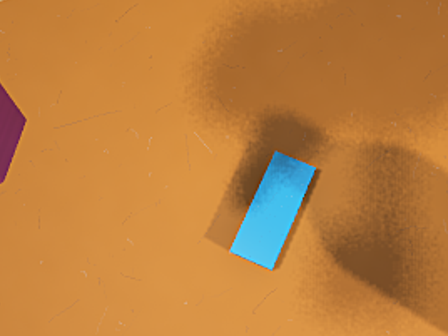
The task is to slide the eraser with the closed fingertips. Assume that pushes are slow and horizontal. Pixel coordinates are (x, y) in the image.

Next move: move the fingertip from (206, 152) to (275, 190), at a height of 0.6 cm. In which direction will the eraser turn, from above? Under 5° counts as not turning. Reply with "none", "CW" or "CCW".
CW

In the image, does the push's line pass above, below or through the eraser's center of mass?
Above it

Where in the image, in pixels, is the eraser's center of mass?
(273, 211)

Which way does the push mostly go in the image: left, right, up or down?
right
